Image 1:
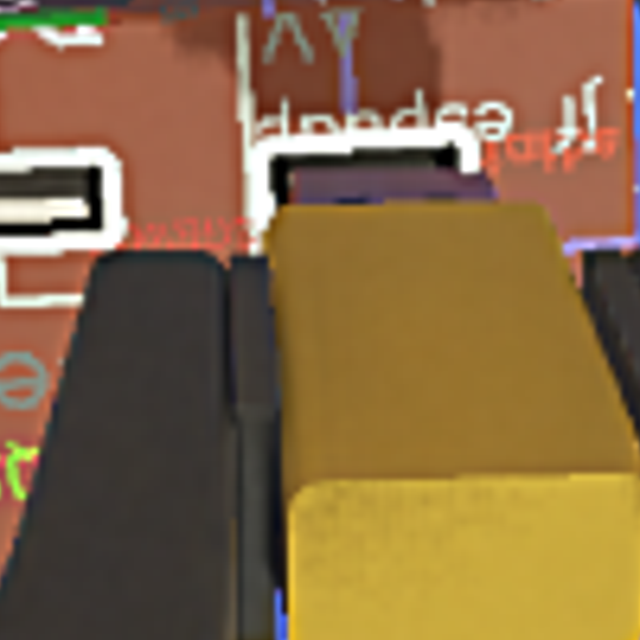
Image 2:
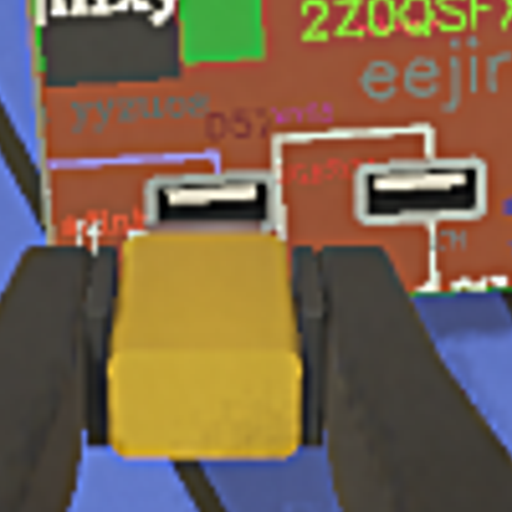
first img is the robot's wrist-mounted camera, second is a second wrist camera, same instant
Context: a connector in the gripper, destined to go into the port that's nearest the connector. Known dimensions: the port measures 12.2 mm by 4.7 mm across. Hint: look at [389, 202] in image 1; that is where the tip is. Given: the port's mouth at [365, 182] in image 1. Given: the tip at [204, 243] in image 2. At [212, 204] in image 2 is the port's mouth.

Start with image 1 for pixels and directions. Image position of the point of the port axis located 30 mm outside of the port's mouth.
[405, 383]
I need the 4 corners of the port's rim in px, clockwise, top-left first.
[268, 154], [458, 141], [461, 209], [271, 222]
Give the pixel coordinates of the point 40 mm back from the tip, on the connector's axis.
[459, 521]
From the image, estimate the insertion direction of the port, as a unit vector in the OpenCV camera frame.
[0.00, -0.17, 0.98]
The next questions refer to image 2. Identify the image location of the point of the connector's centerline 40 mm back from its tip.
[204, 383]
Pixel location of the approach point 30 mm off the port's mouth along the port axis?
[213, 293]
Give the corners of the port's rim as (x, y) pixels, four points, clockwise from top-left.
[154, 187], [267, 180], [269, 222], [157, 228]
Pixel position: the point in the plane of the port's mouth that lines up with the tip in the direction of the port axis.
[204, 220]
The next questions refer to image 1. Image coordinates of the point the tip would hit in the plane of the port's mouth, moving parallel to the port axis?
[378, 155]
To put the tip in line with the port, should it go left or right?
Left
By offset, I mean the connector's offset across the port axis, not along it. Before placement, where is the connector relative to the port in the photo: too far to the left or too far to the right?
It's too far to the right.
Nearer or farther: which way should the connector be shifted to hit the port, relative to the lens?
Farther
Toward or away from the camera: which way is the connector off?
Toward the camera
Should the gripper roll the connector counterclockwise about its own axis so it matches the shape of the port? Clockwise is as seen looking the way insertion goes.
Yes
